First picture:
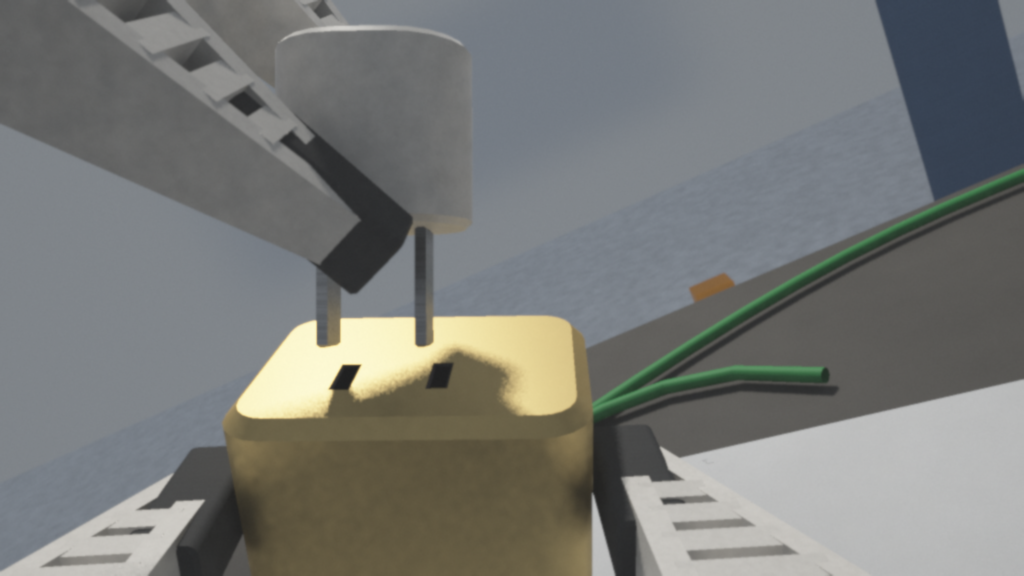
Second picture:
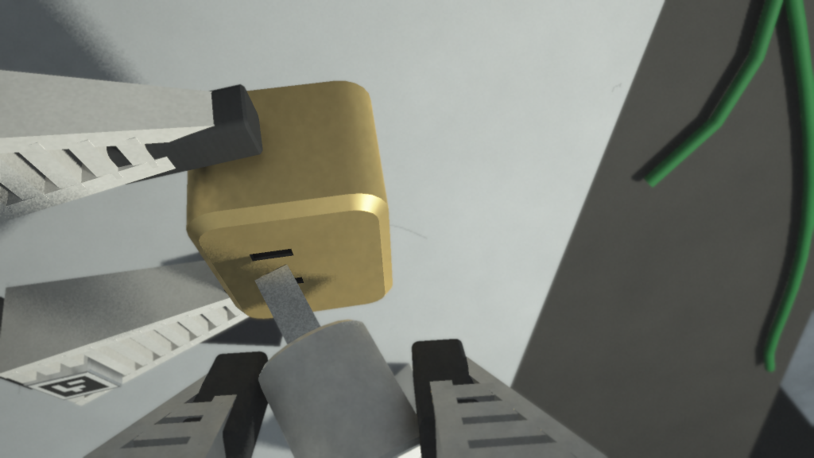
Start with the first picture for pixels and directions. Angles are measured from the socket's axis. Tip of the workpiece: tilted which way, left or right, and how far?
6° to the left
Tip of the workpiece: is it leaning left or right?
Left.
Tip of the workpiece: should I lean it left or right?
Right.
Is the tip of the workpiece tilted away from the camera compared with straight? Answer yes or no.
no
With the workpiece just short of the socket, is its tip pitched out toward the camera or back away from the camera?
Out toward the camera
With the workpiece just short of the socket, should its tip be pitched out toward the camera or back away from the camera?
Back away from the camera
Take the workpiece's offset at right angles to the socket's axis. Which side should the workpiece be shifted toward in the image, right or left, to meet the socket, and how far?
Right, 2 mm
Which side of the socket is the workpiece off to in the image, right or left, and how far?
Left, 2 mm
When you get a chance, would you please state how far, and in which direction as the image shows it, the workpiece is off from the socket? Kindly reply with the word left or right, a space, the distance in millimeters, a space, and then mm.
left 2 mm
